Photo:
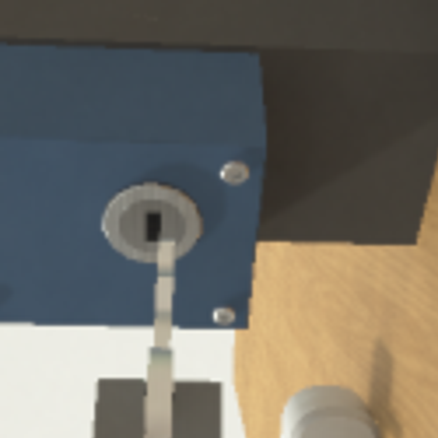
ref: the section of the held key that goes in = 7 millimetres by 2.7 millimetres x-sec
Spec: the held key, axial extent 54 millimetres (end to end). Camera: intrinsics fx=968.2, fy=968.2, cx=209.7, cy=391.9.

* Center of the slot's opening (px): [152, 226]
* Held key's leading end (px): [166, 243]
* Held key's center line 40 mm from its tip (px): [158, 421]
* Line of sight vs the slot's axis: 38°
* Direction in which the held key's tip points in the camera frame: [0.00, -0.79, 0.61]
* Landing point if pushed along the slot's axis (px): [167, 205]

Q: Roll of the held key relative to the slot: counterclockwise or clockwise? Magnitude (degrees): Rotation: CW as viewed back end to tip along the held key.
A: Can't tell exactly from this view: probably between 26° clockwise and 3° counterclockwise. I'd look again from closer, or from another side.

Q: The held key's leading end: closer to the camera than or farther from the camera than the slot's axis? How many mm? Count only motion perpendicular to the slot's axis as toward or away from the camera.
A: Closer, 5 mm

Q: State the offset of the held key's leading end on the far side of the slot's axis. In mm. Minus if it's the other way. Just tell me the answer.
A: -5

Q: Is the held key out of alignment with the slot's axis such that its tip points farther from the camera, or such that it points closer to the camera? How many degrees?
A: Closer, 5°

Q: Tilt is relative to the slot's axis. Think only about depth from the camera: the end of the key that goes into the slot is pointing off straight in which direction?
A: Toward the camera
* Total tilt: 5°
